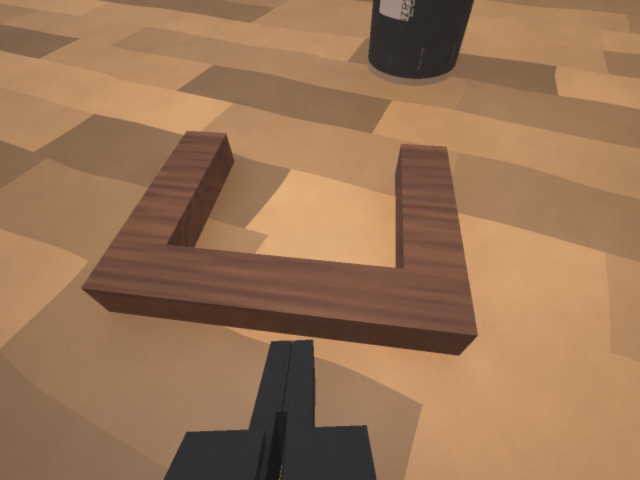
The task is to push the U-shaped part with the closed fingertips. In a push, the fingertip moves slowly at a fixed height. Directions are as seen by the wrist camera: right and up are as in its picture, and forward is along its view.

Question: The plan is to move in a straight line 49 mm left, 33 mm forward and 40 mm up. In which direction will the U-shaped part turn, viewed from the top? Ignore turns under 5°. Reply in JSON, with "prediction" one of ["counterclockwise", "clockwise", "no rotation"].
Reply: {"prediction": "clockwise"}

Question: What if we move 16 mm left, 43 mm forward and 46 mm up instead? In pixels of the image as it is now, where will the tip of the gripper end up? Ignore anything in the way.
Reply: (266, 223)

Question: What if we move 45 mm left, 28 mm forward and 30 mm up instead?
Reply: (186, 260)
